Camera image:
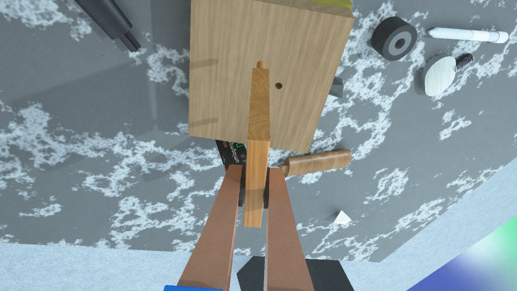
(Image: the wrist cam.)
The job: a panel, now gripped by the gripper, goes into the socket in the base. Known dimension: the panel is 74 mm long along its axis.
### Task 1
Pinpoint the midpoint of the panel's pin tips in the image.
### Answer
[258, 96]
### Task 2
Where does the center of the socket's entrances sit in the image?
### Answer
[272, 113]
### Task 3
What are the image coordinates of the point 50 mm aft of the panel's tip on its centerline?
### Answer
[256, 151]
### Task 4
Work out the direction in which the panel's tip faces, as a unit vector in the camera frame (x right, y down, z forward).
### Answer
[0.02, -0.64, 0.77]
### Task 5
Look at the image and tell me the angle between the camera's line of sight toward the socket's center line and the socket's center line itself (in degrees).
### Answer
35°
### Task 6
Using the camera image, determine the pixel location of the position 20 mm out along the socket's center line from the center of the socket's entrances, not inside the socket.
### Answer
[271, 131]
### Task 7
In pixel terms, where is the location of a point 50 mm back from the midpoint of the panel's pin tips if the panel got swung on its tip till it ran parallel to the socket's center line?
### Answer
[253, 152]
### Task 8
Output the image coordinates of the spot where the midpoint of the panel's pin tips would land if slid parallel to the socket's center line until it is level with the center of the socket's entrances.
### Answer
[259, 83]
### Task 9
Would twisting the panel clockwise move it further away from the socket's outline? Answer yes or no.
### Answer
No
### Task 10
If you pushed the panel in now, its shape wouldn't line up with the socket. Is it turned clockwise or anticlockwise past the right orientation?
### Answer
It's turned anticlockwise past it.
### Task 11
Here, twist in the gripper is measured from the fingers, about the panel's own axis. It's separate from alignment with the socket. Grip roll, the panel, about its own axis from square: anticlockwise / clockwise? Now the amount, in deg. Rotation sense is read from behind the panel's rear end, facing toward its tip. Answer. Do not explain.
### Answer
0°
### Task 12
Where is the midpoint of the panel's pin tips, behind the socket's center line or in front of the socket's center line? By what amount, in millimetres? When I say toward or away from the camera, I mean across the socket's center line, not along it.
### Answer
In front, 22 mm
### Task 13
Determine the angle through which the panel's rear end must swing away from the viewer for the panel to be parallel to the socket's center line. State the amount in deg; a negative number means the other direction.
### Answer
1
